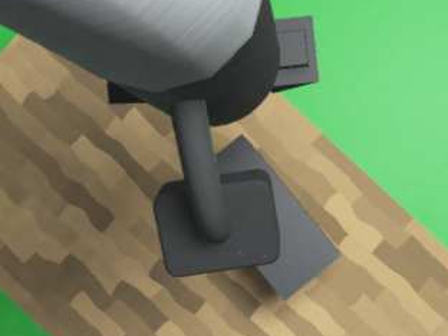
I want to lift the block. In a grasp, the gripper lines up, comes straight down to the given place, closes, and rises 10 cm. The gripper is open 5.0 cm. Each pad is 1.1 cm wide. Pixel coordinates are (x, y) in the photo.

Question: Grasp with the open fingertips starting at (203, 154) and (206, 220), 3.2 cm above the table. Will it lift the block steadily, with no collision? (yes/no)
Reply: no
